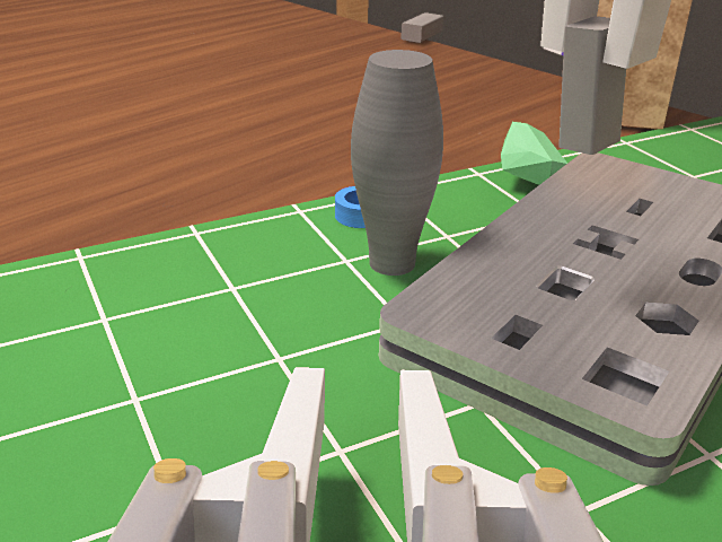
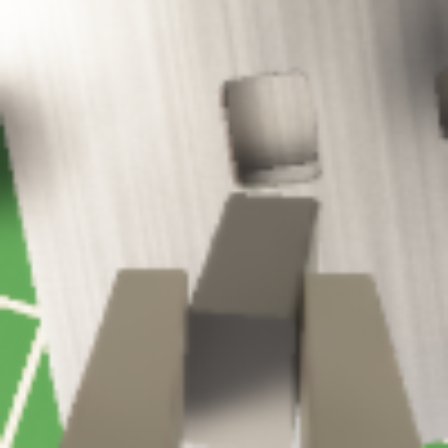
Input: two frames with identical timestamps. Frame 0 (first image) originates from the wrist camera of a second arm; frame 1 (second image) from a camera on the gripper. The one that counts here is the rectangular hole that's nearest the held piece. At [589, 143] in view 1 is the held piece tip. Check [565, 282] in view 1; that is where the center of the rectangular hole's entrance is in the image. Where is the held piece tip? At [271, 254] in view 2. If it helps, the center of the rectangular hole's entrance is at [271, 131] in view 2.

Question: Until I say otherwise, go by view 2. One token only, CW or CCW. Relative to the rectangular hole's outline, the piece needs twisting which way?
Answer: CCW

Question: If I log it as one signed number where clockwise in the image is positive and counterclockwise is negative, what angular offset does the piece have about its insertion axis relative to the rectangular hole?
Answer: 10°

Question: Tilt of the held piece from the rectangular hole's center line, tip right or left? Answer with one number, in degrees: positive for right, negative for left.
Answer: 6

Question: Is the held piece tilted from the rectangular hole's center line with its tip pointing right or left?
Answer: right
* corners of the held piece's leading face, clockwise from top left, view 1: [557, 147], [587, 133], [621, 140], [592, 155]
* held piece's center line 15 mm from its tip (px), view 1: [593, 80]
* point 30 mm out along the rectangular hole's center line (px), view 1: [584, 177]
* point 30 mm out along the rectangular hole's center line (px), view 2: [272, 222]
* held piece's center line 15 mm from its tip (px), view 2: [254, 318]
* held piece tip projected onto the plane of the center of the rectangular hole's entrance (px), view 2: [270, 131]
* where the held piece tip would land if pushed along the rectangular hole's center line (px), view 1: [565, 282]
